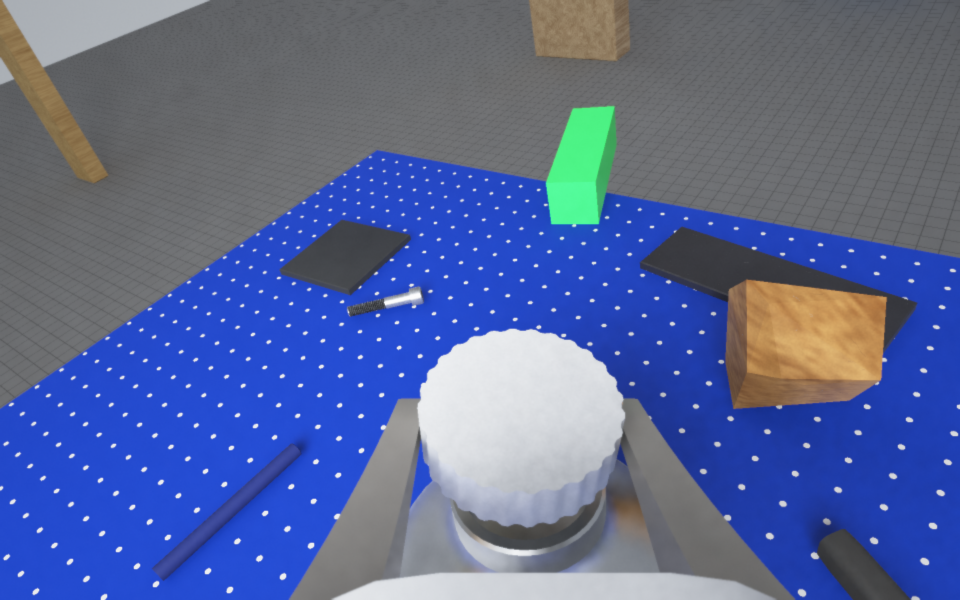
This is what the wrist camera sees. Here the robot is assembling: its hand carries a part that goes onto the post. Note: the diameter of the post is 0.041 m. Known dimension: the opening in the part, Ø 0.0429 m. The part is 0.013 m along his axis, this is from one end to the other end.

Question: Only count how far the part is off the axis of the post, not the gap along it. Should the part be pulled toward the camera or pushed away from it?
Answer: pushed
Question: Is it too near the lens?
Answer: Yes
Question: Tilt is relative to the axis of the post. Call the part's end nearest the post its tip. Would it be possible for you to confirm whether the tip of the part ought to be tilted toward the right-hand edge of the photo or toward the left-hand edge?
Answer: It ought to be tilted toward the right-hand edge.
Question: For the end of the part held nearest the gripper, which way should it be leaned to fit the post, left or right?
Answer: left
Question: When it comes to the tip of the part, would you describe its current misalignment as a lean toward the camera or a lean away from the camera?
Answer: Away
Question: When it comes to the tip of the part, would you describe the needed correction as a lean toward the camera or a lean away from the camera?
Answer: Toward
